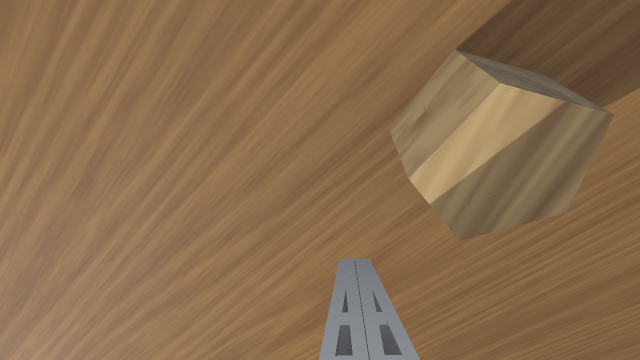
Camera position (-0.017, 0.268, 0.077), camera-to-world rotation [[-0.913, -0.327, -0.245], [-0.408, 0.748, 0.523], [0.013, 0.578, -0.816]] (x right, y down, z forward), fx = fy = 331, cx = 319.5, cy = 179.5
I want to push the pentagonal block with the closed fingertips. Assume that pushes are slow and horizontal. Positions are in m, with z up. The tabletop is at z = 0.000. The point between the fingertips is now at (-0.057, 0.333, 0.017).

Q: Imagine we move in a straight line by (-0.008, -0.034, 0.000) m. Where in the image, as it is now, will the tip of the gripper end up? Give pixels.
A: (450, 195)

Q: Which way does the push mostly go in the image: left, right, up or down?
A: right

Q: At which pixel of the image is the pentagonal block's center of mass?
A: (483, 145)

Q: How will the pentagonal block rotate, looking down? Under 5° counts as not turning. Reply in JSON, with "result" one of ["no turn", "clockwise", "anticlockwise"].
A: {"result": "no turn"}

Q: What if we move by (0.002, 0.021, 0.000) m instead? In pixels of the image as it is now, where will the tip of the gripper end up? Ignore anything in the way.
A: (315, 314)
